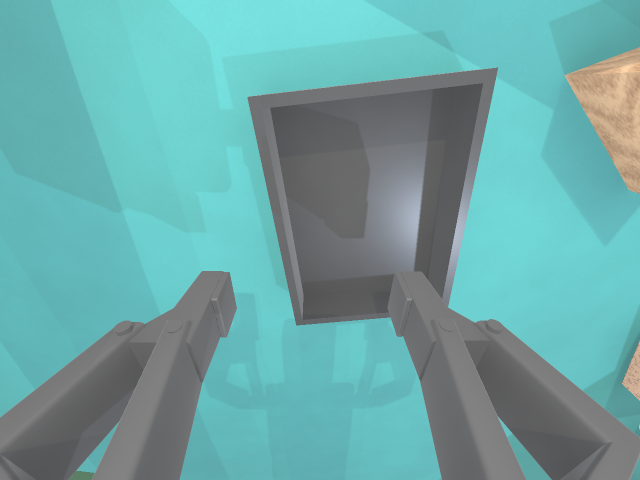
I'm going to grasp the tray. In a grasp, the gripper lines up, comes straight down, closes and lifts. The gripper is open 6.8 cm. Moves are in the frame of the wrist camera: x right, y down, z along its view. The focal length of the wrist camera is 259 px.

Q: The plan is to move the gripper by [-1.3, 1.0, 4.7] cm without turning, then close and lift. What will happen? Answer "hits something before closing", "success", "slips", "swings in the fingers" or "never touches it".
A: hits something before closing

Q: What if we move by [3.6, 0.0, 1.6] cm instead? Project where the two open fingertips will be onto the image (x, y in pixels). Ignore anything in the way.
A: [317, 284] and [453, 284]

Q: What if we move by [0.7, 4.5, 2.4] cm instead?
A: [261, 366] and [390, 365]

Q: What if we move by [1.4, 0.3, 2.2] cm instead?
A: [274, 287] and [405, 287]
